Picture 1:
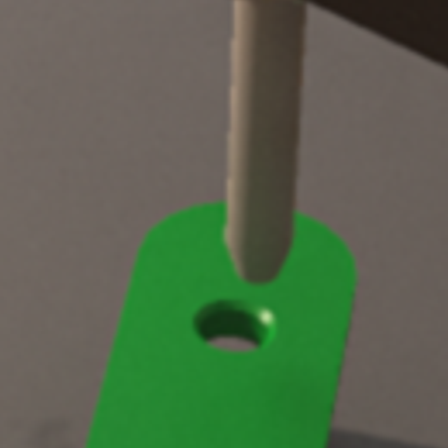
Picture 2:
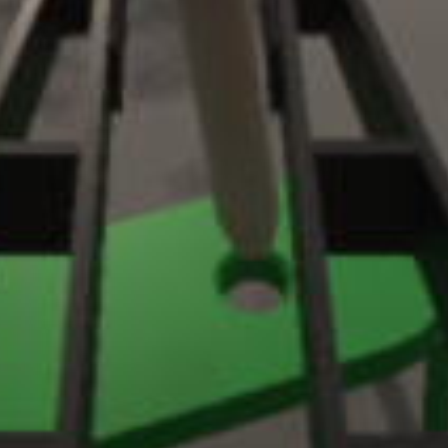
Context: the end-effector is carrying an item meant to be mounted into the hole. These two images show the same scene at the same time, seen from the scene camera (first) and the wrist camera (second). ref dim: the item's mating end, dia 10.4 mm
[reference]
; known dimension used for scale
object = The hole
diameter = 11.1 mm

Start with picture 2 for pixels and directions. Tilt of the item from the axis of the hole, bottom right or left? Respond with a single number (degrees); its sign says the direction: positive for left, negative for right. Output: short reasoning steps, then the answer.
Bottom at (252, 240)
30 mm back along its center line: (227, 90)
If it were straight, that would be at (248, 89)
The difference has a component of 20.8 px left
At about 6.66 px/mm, that's 20.8 / 6.66 = 3.1 mm
Its tail end leans asin(3.1 / 30) = 6° that way, so its bottom points right
Answer: -6
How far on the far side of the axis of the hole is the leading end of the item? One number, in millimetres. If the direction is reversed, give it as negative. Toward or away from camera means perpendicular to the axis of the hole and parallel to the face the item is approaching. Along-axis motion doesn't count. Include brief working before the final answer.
Picture 2: bottom at (252, 240), hole at (253, 280)
Picture 1: bottom at (258, 269), hole at (234, 325)
Let g be the gap along the axis, d the offset away from picture 2's camera, and s the offset to the right in picture 2
s ≈ 0.0 mm
In picture 2 it looks 5.4 mm out along the axis: 0.64 g + 0.76 d = 5.4
In picture 1 it looks 2.8 mm across the axis (right is positive): -0.92 d + 0.4 s = 2.8
Solving: g = 12.1 mm, d = -3.0 mm
Answer: -3.0
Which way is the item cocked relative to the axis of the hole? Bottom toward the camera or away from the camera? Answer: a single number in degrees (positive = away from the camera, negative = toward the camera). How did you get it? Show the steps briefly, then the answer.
Bottom at (252, 240)
30 mm back along its center line: (227, 90)
If it were straight, that would be at (248, 89)
The difference has a component of 0.5 px away from the camera
At about 4.97 px/mm, that's 0.5 / 4.97 = 0.1 mm
Its tail end leans asin(0.1 / 30) = 0° that way
Answer: 0
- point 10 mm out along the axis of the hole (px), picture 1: (239, 274)
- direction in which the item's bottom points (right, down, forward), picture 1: [0.02, 0.65, 0.76]
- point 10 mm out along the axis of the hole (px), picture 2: (252, 233)
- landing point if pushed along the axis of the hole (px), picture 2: (254, 296)
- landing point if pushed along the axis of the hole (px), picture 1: (251, 331)
